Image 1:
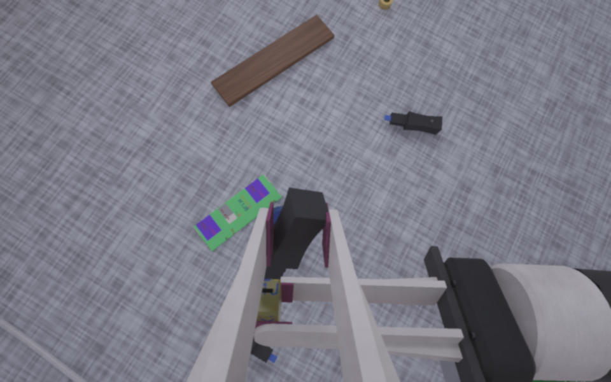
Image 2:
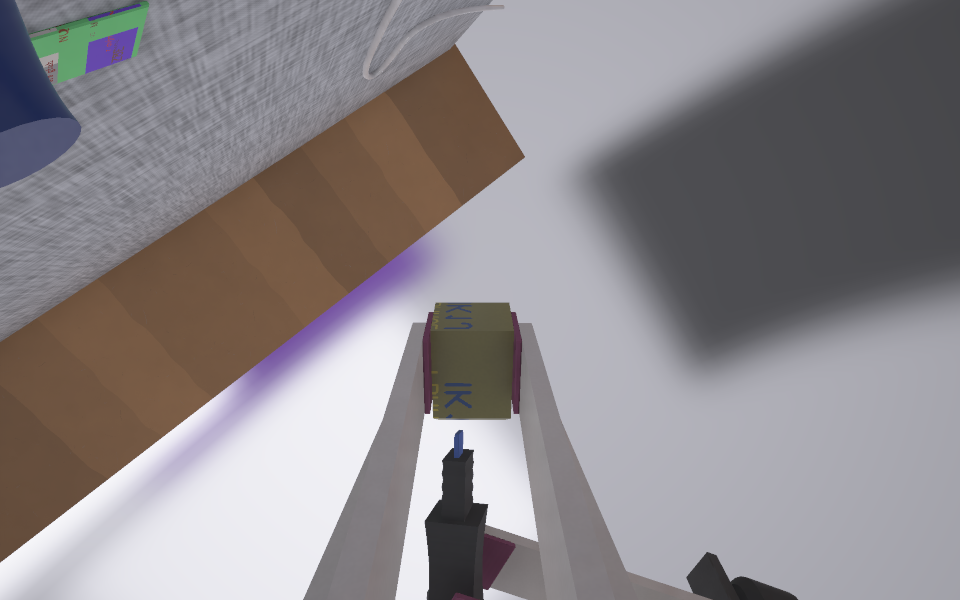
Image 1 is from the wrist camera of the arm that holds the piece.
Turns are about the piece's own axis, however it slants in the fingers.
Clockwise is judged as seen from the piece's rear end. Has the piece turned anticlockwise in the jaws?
Yes

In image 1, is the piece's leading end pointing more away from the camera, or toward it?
Away

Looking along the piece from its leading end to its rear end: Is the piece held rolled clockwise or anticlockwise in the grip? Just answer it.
Clockwise
